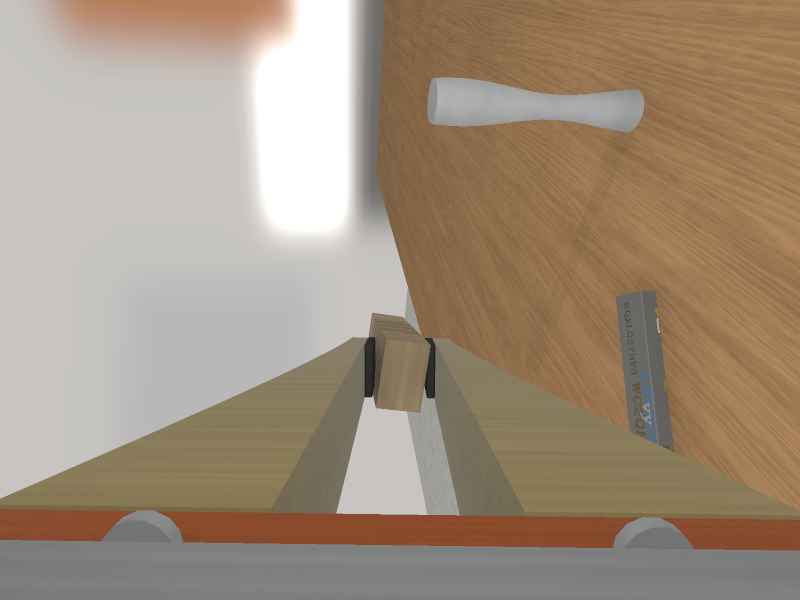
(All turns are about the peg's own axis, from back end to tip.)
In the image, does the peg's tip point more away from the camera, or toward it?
Away
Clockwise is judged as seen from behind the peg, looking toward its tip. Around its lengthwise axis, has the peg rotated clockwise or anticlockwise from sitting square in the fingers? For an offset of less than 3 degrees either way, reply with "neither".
Clockwise
